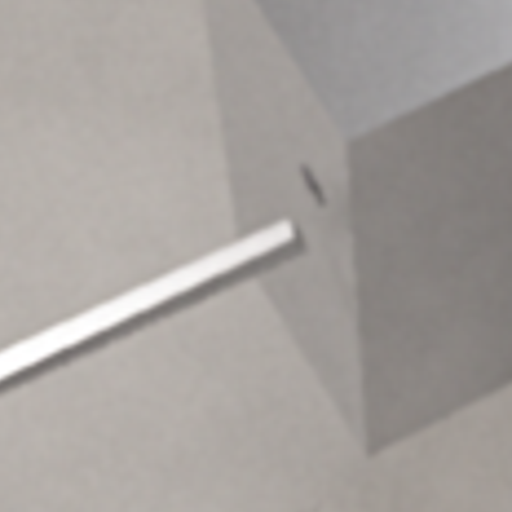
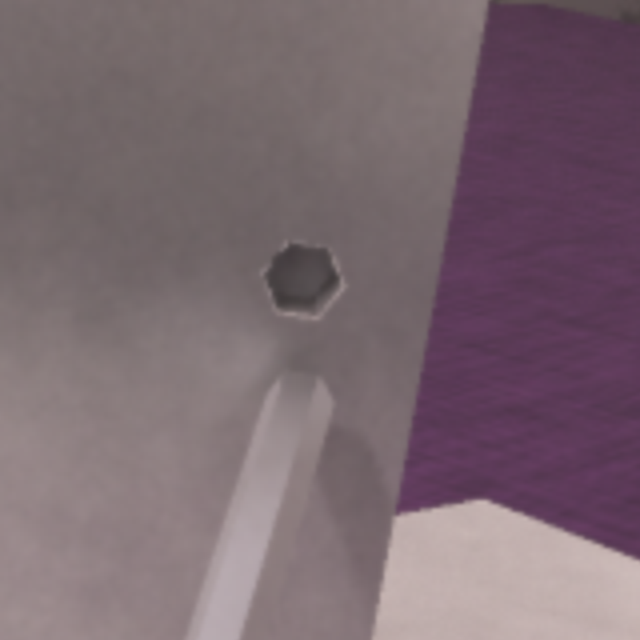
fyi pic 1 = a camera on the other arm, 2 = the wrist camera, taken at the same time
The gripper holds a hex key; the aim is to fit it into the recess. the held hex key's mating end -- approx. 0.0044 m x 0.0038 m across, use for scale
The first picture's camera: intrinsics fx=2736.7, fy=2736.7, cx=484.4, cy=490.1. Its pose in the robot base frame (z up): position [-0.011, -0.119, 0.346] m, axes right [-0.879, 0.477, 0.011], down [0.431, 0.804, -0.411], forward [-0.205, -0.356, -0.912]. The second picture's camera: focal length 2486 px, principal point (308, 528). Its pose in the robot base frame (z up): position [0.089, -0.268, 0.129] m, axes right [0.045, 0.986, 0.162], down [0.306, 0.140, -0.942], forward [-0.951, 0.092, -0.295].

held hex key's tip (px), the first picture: (298, 235)
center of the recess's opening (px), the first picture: (313, 186)
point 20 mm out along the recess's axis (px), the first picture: (143, 269)
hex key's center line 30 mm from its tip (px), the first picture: (51, 351)
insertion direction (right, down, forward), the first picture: [0.87, -0.45, 0.21]
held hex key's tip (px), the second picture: (301, 396)
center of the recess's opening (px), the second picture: (303, 280)
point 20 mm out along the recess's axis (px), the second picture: (328, 356)
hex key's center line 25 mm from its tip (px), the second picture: (231, 622)
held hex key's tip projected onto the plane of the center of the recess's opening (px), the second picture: (298, 385)
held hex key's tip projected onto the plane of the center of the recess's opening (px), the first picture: (320, 225)
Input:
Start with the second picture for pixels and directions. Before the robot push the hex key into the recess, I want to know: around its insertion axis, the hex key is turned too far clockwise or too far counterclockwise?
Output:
Too far counterclockwise
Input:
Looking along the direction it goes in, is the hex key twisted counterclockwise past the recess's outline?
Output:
Yes.
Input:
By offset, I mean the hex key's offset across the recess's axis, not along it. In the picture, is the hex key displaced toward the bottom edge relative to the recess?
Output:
Yes
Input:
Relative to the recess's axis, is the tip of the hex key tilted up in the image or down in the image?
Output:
up
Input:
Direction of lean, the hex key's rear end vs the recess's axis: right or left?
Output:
left
